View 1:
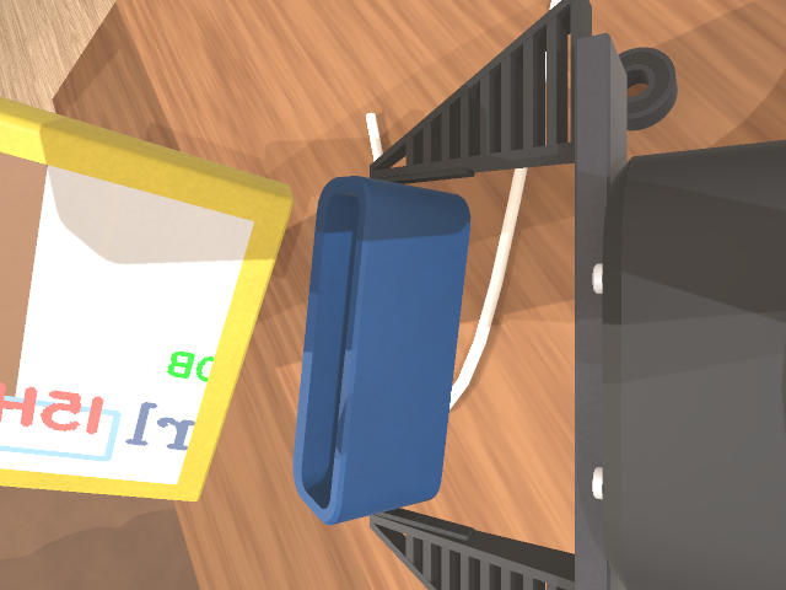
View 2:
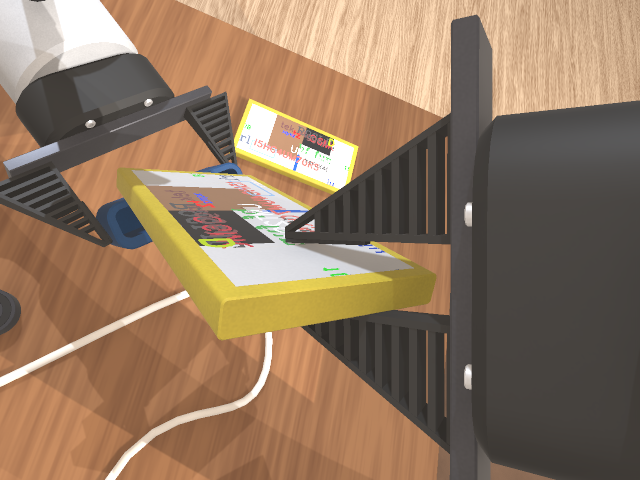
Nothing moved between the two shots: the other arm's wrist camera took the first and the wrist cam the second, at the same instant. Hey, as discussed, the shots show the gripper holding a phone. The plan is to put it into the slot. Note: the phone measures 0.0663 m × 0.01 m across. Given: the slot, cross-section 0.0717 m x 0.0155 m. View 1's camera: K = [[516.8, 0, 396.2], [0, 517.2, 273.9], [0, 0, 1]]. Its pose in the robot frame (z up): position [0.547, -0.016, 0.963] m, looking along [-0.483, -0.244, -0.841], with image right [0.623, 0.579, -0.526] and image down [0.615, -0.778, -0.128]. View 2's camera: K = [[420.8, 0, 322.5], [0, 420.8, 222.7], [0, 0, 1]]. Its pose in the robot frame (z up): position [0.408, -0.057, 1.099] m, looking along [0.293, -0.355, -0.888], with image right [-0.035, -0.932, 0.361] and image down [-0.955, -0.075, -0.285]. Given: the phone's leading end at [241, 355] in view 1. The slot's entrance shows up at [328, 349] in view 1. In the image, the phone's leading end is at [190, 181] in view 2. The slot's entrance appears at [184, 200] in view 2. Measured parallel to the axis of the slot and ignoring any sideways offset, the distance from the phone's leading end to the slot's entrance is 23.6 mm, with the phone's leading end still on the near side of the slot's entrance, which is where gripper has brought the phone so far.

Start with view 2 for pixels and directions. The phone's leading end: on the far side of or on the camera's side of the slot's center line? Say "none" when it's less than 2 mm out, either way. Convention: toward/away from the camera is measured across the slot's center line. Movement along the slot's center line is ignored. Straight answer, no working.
Camera's side
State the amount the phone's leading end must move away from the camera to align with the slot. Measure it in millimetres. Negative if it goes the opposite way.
4.3
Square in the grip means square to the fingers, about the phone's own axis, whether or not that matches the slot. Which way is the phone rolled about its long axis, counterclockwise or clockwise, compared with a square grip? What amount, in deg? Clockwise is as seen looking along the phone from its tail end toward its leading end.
1° clockwise
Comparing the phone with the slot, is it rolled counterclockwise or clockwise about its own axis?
Clockwise
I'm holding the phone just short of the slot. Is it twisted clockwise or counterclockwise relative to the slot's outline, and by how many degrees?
Clockwise, 22 degrees.
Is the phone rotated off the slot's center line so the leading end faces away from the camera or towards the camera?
Away
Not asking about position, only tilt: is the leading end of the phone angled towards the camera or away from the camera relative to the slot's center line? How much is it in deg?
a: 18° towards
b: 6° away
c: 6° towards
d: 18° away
b
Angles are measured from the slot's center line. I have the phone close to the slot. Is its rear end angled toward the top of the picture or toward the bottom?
Bottom
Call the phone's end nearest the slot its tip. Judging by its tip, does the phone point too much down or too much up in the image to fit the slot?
up
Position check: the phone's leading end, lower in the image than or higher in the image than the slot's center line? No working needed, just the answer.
Higher
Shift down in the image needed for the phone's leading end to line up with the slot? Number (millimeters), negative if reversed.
9.5
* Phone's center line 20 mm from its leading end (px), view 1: [125, 334]
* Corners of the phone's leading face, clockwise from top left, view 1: [291, 186], [293, 203], [198, 501], [203, 467]
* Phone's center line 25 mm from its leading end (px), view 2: [206, 194]
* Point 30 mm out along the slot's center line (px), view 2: [206, 198]
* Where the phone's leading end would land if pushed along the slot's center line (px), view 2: [174, 184]
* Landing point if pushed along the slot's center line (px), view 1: [351, 351]
